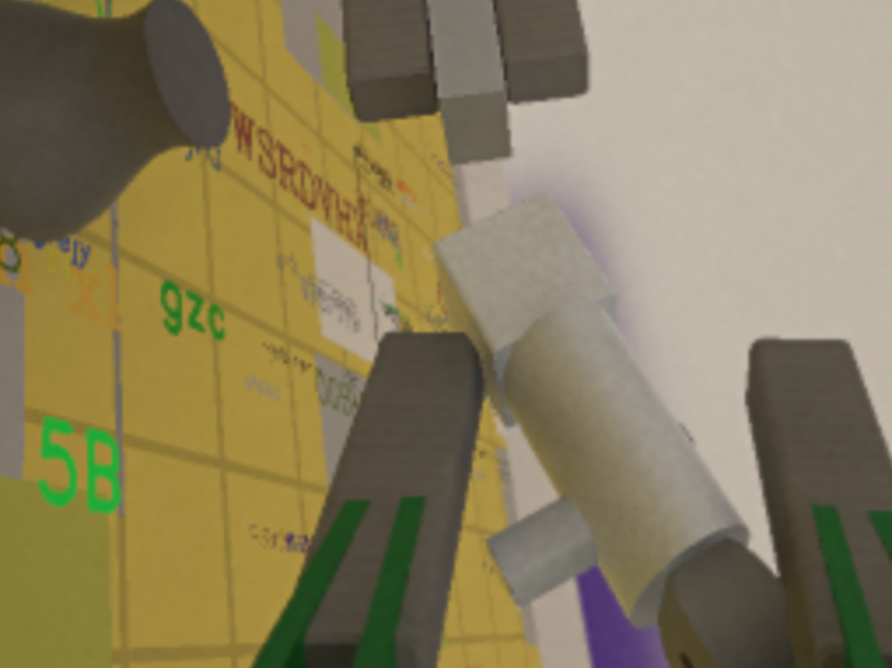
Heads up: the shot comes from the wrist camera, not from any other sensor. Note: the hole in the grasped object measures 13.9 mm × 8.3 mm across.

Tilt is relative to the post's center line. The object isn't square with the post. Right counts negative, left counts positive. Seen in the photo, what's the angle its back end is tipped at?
-20°

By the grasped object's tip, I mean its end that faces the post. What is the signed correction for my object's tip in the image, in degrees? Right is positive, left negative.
20°

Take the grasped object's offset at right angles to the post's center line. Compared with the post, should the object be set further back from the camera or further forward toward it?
Further back

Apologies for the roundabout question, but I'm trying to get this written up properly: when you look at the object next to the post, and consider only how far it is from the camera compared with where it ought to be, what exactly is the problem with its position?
It's too close to the camera
